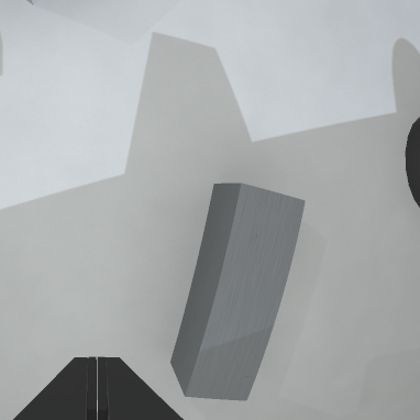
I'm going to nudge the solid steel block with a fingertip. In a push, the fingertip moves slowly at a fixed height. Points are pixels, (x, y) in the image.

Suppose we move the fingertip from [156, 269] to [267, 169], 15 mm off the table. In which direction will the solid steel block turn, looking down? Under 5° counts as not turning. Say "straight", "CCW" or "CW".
CW
